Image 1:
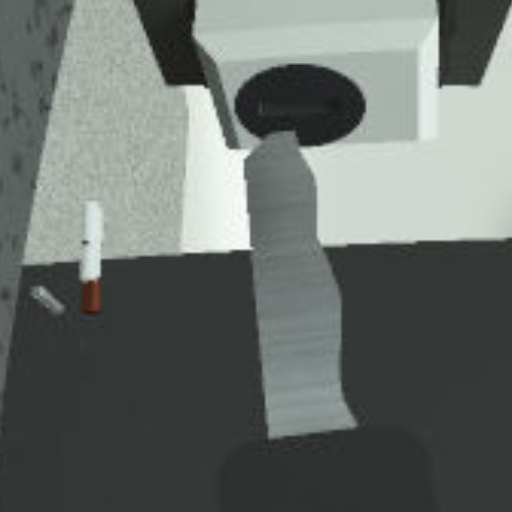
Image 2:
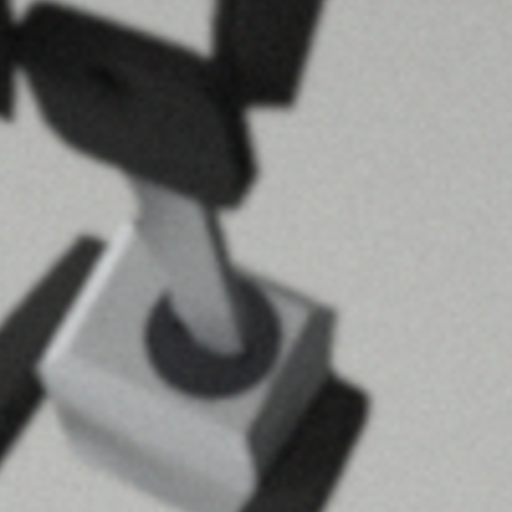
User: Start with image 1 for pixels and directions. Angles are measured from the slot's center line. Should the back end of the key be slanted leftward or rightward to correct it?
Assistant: It should be slanted leftward.
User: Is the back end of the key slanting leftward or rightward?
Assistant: It slants rightward.
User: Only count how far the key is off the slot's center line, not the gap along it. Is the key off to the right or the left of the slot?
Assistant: It's off to the left.
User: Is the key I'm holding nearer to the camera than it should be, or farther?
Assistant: It's nearer than it should be.
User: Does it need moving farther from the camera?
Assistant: Yes.
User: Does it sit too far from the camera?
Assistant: No.
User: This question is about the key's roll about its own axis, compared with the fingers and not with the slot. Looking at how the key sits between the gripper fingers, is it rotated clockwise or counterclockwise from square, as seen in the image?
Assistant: Clockwise
